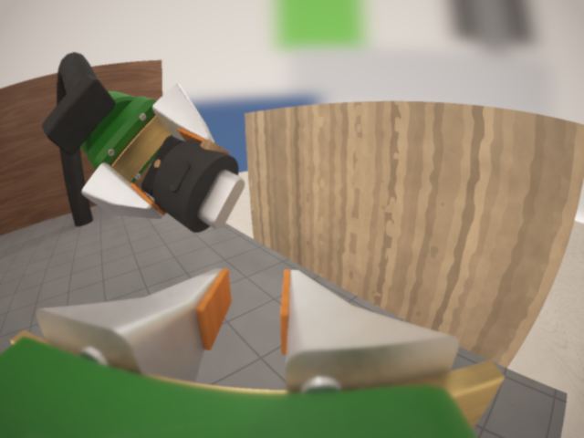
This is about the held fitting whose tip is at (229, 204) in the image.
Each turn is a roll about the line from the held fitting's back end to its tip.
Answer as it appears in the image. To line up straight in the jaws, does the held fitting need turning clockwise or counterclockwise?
Clockwise
